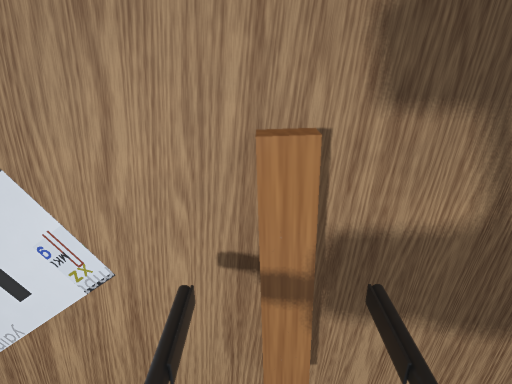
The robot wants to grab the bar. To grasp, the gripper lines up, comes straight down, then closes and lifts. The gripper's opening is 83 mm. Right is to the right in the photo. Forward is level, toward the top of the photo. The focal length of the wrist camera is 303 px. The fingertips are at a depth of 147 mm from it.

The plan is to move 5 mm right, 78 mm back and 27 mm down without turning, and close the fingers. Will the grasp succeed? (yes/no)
yes
